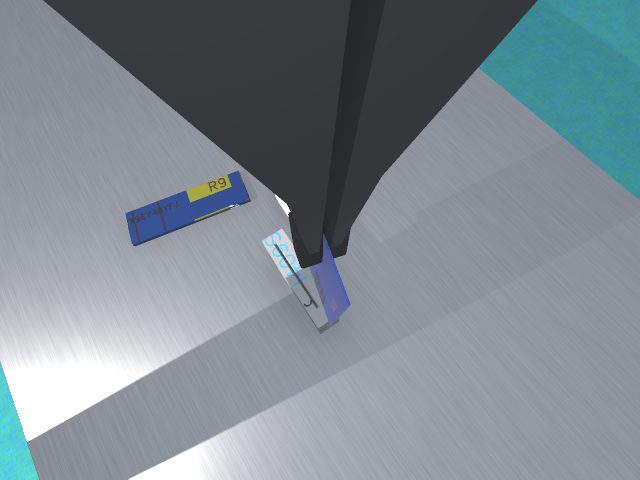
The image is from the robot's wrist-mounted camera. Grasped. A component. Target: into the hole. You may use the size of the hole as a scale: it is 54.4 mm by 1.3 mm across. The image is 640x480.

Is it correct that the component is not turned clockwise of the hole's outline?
No
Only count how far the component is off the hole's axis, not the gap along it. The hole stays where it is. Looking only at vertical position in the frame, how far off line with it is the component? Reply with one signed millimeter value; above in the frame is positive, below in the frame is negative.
-12 mm
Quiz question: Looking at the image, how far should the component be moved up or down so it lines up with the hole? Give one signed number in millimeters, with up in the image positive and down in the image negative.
+12 mm
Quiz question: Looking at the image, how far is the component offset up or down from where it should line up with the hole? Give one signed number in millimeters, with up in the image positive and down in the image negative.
-12 mm
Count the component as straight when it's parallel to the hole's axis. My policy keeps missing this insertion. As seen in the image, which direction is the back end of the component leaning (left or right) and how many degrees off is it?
Right, 4.5 degrees
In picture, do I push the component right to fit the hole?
No
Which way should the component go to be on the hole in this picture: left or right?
left
